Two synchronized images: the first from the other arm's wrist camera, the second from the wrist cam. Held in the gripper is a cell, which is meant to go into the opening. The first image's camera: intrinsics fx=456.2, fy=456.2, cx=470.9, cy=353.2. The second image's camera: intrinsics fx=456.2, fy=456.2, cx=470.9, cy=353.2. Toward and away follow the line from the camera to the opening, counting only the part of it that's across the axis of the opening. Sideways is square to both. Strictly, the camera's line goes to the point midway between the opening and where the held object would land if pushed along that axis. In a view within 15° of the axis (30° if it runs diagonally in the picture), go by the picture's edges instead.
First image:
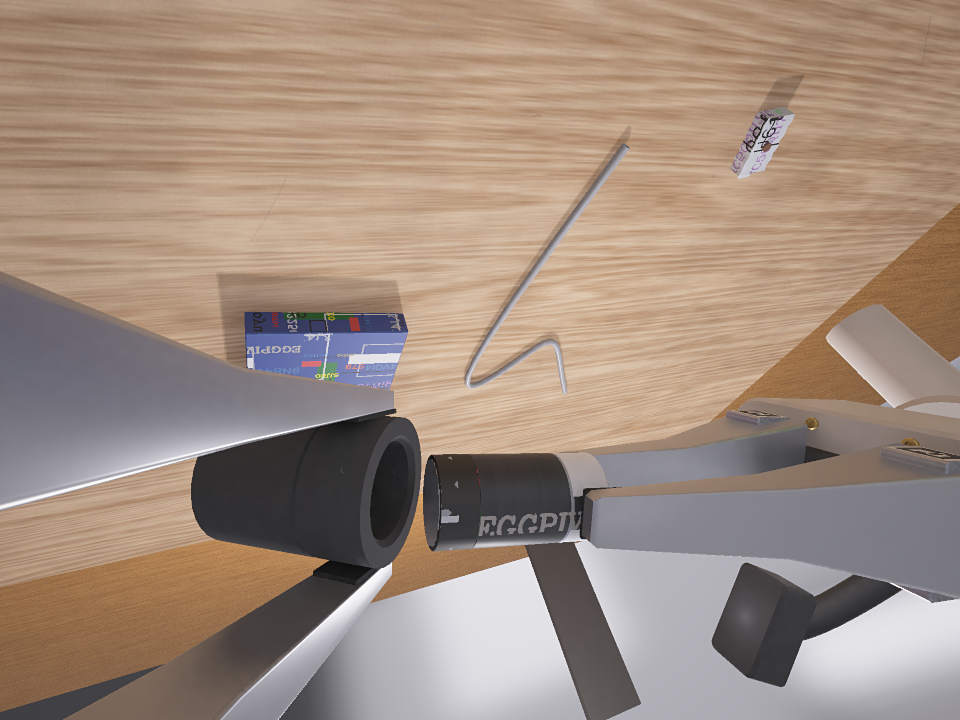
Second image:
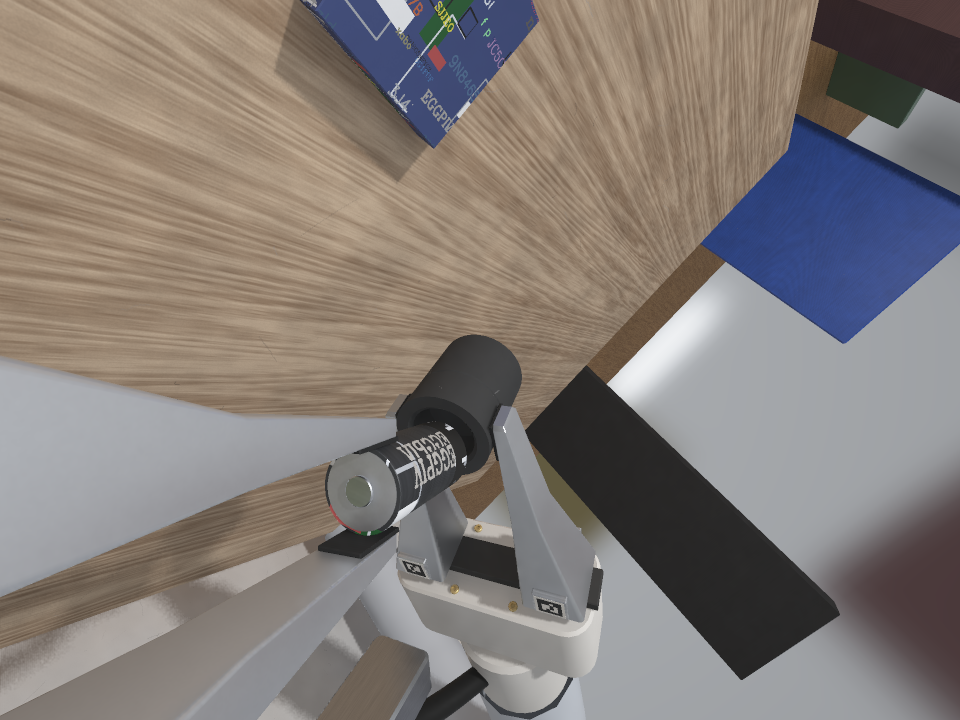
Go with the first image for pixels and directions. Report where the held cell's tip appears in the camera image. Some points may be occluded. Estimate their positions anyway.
x=430, y=501
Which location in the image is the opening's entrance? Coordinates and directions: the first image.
x=395, y=489
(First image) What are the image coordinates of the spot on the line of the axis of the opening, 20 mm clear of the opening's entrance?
x=462, y=498
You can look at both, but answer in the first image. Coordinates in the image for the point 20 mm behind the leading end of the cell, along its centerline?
x=497, y=498
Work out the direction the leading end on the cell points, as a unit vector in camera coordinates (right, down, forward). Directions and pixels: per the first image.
[-0.96, -0.05, -0.27]
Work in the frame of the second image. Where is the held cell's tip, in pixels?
x=436, y=454
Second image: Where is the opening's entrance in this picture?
x=441, y=437
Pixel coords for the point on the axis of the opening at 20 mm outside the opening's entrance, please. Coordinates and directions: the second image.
x=420, y=472
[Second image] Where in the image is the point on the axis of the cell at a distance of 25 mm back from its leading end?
x=404, y=469
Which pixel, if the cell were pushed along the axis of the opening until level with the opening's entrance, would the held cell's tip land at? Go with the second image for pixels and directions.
x=446, y=436
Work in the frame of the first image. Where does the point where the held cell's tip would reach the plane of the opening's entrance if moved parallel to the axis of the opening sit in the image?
x=396, y=497
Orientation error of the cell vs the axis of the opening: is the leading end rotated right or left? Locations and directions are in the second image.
right
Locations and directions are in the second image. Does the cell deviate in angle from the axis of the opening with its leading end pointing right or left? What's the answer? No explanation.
right
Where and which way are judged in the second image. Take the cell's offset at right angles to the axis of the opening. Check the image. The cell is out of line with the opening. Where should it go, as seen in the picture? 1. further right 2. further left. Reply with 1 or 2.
2
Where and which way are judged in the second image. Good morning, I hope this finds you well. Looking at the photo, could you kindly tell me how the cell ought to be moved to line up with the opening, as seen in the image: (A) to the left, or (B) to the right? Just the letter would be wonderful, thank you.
A
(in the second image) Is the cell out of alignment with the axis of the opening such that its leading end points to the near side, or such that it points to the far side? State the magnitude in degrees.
far side, 27°
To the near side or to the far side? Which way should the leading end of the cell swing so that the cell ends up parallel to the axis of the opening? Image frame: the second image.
near side
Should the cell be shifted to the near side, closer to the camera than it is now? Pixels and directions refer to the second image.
No
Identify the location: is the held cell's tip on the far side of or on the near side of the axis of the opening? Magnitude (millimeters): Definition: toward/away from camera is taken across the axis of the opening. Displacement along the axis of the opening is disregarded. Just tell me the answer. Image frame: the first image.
far side, 1.5 mm
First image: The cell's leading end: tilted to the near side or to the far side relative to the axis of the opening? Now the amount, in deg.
near side, 29°
